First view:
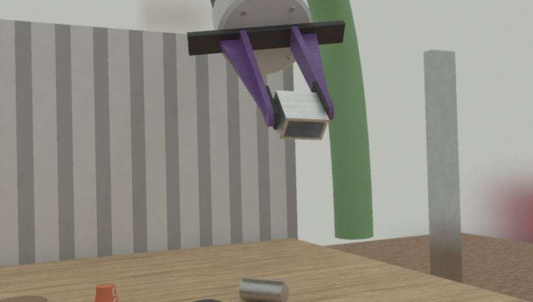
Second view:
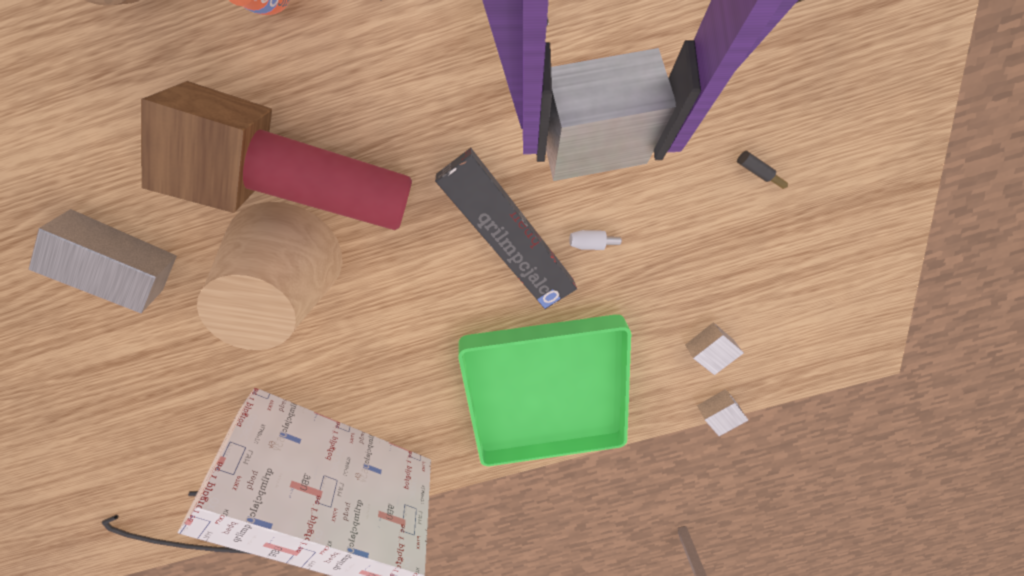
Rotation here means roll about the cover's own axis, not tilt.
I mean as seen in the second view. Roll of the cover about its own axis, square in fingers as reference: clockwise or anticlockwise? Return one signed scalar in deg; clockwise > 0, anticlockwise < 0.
-11
